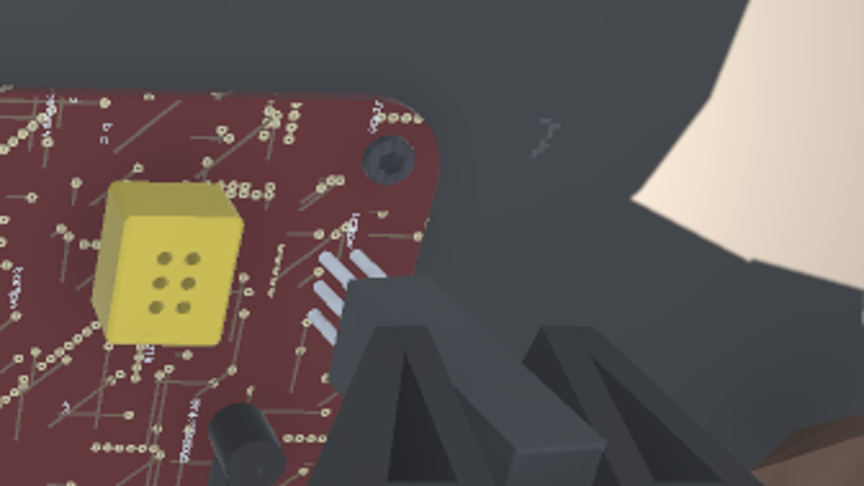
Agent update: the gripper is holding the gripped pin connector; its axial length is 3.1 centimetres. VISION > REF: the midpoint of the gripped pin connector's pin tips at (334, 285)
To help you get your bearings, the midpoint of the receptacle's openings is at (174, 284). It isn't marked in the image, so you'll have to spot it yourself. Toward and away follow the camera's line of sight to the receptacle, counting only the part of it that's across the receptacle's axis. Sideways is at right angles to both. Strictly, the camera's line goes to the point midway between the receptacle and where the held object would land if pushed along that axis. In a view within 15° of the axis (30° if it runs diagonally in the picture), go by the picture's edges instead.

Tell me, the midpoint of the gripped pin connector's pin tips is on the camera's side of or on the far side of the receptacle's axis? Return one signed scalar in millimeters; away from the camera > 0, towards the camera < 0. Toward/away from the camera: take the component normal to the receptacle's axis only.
-5
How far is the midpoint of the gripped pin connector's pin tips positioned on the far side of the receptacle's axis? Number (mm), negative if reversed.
-5
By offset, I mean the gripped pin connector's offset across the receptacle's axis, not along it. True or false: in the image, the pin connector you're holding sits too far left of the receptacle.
False
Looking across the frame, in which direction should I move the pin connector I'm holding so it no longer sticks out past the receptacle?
To the left.
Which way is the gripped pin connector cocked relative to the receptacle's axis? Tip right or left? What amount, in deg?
Left, 7 degrees
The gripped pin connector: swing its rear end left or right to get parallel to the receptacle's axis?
Left
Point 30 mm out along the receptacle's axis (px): (263, 464)
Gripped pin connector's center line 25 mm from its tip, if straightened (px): (449, 459)
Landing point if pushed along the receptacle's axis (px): (266, 182)
